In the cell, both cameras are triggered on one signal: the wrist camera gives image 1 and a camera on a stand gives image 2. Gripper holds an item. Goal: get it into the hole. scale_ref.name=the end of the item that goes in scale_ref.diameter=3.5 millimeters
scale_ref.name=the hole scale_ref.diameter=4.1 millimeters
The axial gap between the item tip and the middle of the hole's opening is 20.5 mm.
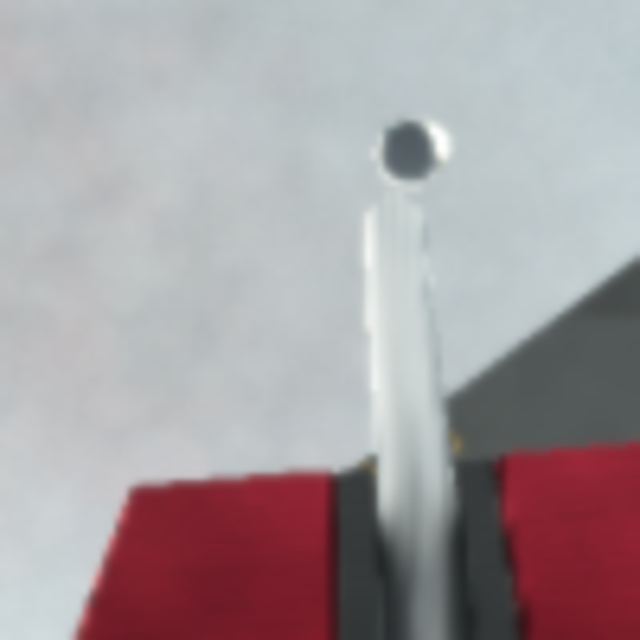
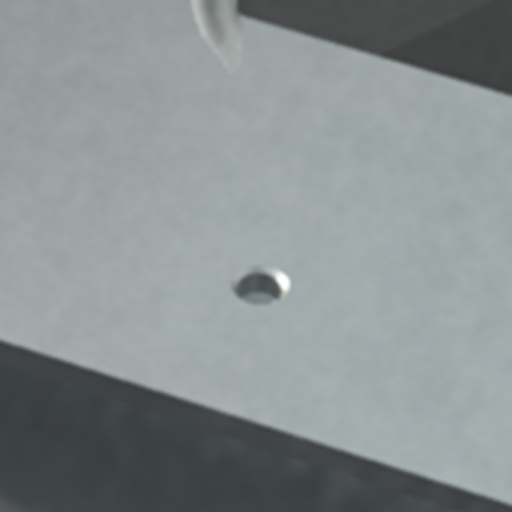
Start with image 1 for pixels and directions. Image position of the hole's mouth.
(411, 153)
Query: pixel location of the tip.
(391, 195)
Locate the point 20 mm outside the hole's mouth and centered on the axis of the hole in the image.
(465, 188)
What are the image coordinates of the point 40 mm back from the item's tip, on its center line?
(417, 501)
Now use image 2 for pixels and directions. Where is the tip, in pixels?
(235, 74)
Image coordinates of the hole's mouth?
(259, 285)
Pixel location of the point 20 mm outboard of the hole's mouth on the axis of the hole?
(267, 109)
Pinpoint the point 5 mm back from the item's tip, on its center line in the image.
(221, 28)
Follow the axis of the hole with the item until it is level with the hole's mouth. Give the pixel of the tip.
(229, 255)
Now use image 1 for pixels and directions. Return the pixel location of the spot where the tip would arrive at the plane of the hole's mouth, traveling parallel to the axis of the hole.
(345, 158)
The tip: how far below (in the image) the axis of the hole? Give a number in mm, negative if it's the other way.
0.3
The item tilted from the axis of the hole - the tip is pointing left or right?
Right
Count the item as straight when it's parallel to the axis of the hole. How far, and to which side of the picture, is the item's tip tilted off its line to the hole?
7° to the right
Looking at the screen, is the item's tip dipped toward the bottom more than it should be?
No
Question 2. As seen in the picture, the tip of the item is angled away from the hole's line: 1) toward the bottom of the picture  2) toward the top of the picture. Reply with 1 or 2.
2
